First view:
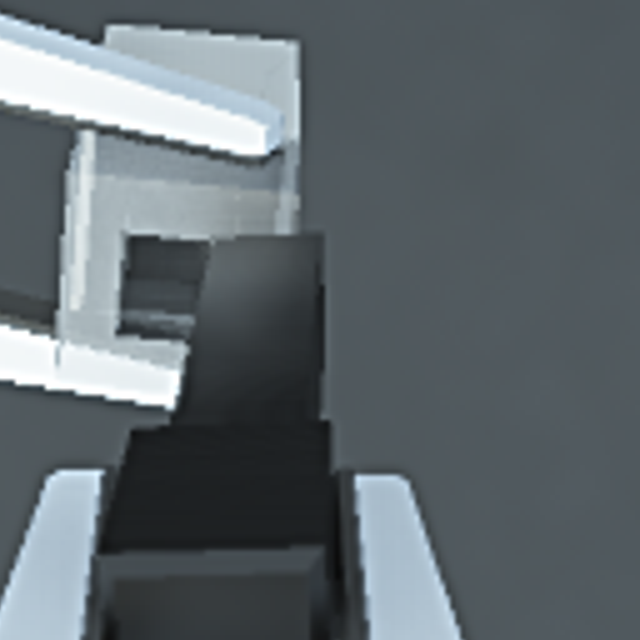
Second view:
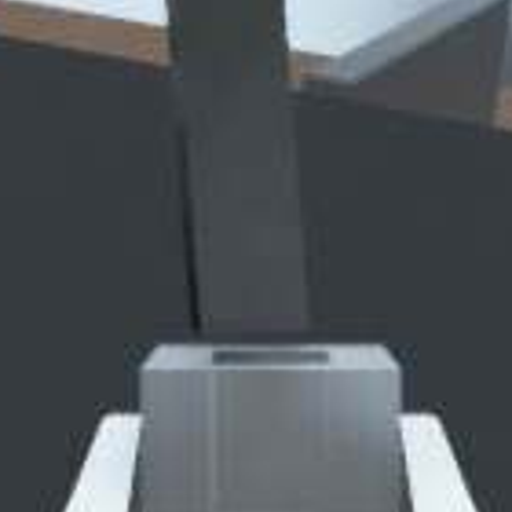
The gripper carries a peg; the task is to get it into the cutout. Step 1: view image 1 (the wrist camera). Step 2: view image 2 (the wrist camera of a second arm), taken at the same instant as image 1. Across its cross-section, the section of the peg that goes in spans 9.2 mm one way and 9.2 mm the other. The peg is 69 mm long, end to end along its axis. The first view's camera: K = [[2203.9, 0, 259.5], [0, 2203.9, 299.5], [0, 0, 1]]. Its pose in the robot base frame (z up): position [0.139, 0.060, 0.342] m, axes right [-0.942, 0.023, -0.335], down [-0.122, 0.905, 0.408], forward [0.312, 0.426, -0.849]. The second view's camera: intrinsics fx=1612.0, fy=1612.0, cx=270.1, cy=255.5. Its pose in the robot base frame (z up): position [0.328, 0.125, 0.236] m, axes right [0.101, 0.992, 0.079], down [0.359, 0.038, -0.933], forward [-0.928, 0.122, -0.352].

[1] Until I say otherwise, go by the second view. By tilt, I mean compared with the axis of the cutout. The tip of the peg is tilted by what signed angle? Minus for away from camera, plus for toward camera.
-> -2.6°
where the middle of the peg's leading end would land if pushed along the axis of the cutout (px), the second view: [248, 347]
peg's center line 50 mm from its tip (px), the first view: [236, 522]
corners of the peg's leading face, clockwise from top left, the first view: [214, 236], [321, 232], [326, 334], [220, 338]
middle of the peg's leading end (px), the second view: [247, 328]
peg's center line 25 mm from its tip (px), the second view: [226, 43]
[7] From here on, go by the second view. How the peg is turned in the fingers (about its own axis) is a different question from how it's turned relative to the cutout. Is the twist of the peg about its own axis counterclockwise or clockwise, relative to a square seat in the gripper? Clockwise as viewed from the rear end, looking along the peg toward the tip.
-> counterclockwise
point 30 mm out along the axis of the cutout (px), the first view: [156, 443]
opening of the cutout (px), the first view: [175, 290]
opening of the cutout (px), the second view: [270, 357]
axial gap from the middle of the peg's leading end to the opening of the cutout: 1.7 mm
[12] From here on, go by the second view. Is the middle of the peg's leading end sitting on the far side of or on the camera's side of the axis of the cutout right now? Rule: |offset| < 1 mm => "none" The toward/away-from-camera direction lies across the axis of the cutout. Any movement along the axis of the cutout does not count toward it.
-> far side
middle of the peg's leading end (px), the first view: [270, 285]
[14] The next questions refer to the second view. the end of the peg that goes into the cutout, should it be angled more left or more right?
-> left
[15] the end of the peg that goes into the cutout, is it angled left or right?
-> right
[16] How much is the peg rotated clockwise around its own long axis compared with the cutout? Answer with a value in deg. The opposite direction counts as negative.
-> -8.9
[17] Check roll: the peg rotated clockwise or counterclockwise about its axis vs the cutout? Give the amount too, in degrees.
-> counterclockwise, 8.9 degrees
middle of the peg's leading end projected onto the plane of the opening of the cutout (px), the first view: [270, 278]
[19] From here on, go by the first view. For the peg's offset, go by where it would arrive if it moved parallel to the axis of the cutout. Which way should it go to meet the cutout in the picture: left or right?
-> Left
